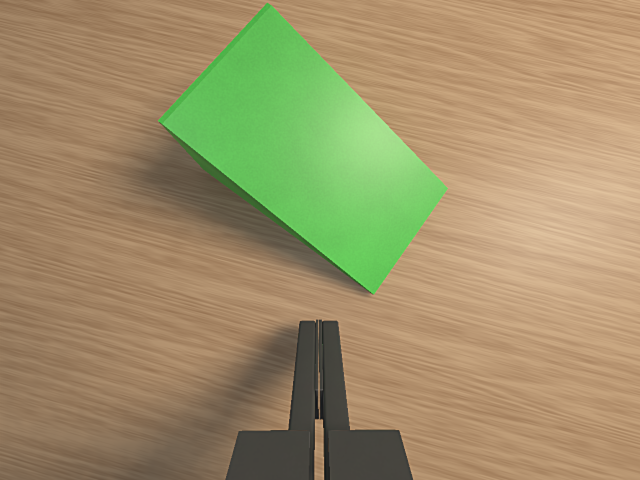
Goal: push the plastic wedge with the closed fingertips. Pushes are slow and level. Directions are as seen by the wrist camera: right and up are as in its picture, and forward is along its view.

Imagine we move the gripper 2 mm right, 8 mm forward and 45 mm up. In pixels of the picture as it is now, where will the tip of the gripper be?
(324, 221)

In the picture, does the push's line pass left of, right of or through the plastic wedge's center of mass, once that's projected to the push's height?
Right of it

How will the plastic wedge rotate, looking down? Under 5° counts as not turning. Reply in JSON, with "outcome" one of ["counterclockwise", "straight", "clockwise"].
{"outcome": "counterclockwise"}
